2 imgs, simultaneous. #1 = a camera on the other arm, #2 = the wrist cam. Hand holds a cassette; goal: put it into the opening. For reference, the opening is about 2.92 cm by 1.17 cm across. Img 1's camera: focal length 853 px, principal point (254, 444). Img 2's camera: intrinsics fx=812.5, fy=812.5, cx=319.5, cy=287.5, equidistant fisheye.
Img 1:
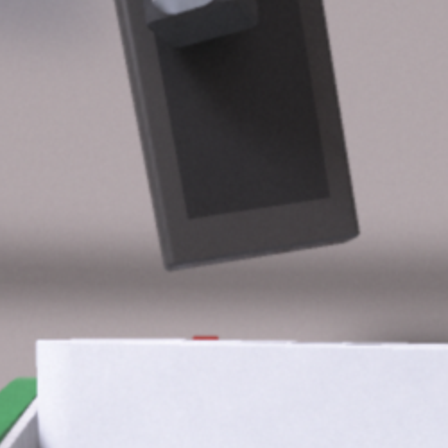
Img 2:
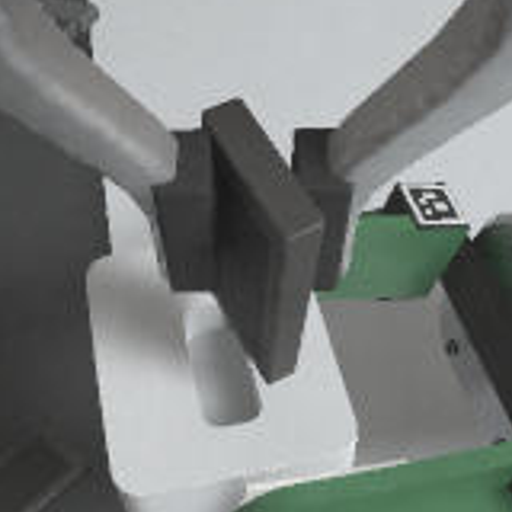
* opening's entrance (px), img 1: (270, 342)
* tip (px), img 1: (262, 254)
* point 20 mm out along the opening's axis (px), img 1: (273, 186)
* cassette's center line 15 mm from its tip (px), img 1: (240, 129)
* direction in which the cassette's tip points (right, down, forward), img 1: [0.17, 0.98, 0.12]
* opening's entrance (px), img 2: (220, 361)
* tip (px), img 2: (250, 327)
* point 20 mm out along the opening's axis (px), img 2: (213, 302)
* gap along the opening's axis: 11 mm
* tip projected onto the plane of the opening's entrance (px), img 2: (252, 358)
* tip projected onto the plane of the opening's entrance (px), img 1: (260, 343)

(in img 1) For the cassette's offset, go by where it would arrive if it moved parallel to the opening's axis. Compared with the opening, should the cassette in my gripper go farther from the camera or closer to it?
It should go farther from the camera.

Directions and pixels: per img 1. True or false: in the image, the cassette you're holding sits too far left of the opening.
True

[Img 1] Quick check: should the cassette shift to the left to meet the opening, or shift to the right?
It should shift to the right.

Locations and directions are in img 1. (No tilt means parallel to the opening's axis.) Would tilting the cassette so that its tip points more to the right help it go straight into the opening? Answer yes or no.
no

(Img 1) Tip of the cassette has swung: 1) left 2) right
2

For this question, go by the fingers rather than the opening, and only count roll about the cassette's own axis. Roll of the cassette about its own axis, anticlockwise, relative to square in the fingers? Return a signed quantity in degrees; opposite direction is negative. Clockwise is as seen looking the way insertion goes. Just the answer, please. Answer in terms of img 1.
28

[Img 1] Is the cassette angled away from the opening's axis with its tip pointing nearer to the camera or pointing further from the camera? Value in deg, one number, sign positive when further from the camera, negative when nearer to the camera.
0

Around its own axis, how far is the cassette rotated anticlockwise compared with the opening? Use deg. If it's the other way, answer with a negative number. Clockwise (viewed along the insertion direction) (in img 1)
17
